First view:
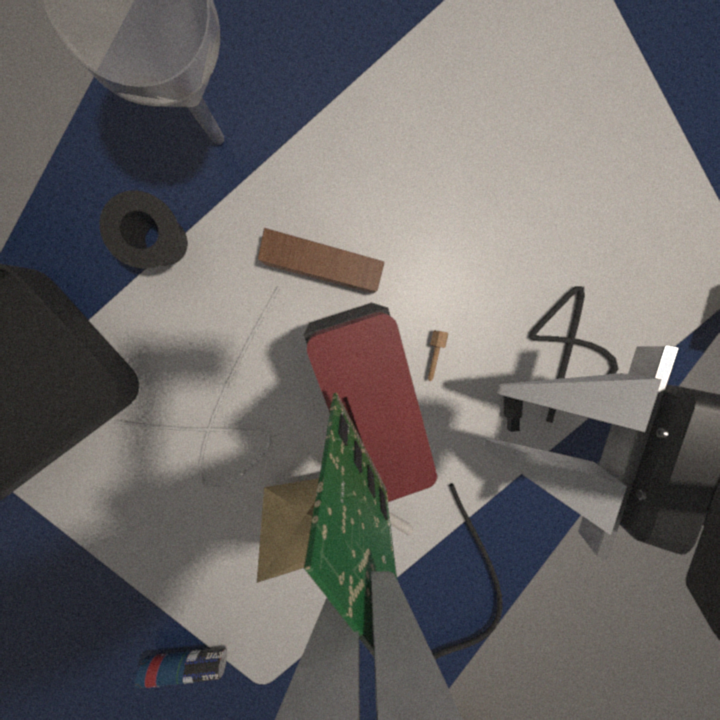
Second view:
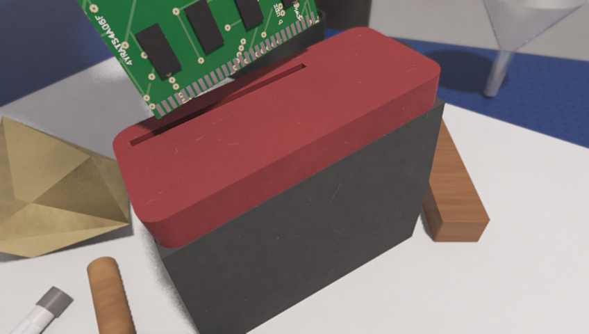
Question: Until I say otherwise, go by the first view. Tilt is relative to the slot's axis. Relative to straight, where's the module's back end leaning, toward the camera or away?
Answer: It's leaning away from the camera.
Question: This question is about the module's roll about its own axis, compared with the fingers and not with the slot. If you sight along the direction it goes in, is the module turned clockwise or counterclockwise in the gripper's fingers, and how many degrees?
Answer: Counterclockwise, 22 degrees
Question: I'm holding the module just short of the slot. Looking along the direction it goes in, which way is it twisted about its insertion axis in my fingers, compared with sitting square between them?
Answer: Counterclockwise
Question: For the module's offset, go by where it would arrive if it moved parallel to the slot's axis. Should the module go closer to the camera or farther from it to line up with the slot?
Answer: Farther
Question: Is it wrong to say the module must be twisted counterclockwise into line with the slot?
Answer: Yes
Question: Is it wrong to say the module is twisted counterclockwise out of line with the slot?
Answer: No
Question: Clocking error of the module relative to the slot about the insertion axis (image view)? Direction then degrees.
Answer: CCW 6 deg
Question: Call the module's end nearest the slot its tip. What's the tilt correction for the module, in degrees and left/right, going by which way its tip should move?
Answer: 8° left
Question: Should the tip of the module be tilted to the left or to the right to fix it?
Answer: The tip should be tilted to the left.
